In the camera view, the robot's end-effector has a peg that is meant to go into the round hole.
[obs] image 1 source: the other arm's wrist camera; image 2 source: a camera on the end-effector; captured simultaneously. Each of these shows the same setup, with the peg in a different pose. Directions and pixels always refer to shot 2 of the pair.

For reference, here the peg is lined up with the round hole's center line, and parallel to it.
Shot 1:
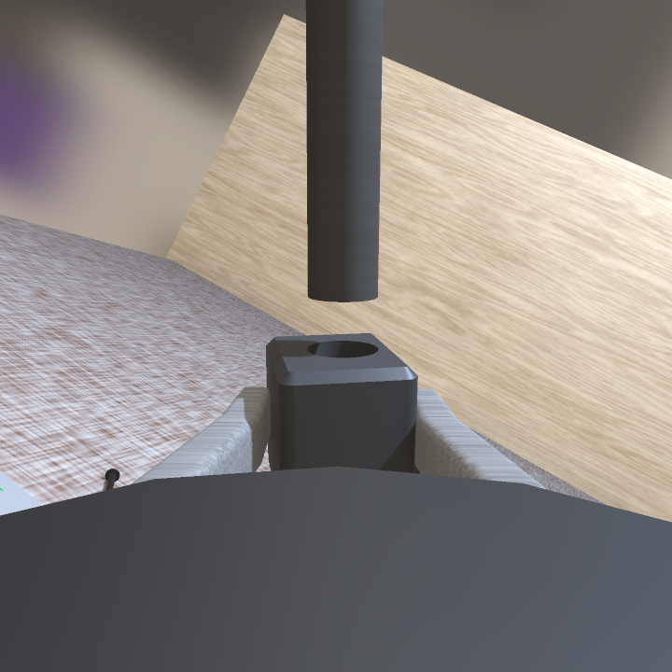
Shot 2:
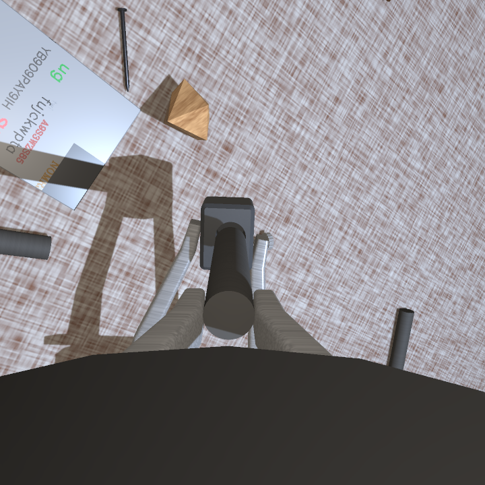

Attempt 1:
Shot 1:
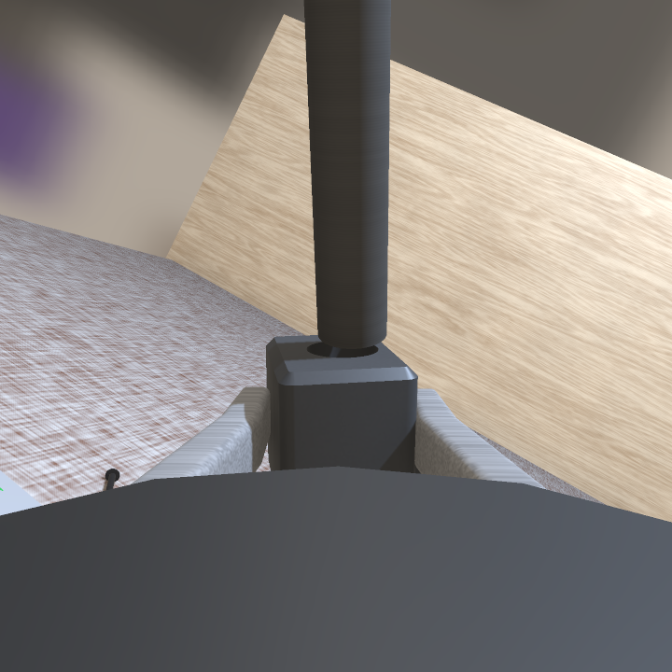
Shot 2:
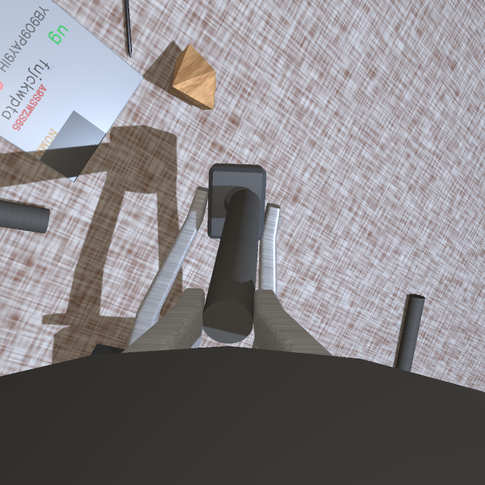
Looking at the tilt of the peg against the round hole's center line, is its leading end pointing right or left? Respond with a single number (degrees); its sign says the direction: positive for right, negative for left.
5

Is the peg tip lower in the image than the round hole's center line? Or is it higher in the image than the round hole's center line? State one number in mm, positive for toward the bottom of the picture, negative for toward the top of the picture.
0

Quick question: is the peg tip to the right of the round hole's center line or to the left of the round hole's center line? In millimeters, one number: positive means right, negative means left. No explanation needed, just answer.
2
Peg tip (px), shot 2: (244, 204)
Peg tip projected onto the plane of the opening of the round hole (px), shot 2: (244, 203)

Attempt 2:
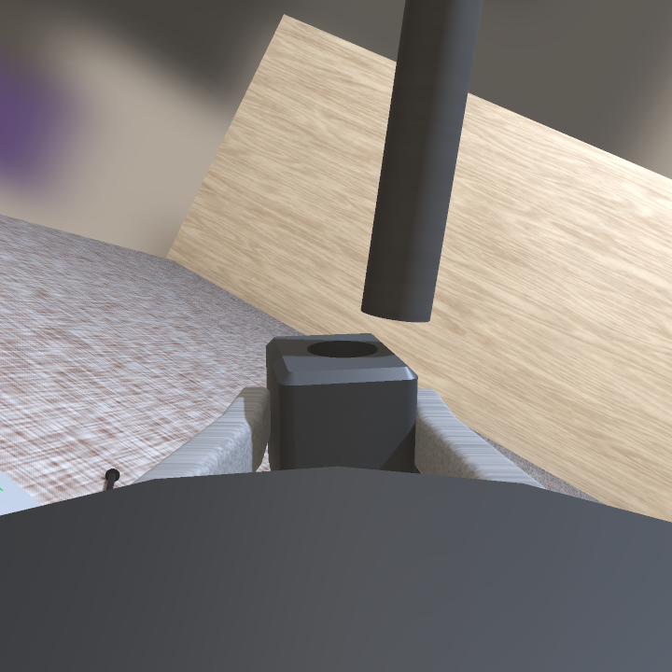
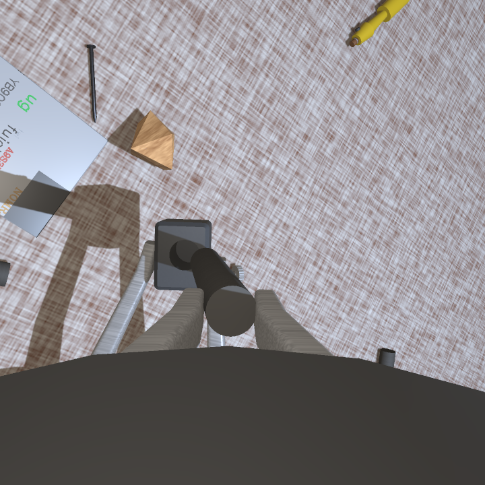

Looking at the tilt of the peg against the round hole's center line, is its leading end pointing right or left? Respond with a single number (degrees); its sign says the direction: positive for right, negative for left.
-8

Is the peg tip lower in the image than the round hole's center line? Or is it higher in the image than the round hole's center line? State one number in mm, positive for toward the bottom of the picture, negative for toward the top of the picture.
3

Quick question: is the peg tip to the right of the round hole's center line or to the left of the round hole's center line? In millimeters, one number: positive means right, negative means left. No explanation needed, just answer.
11
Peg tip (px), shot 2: (205, 262)
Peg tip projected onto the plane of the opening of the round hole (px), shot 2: (206, 260)
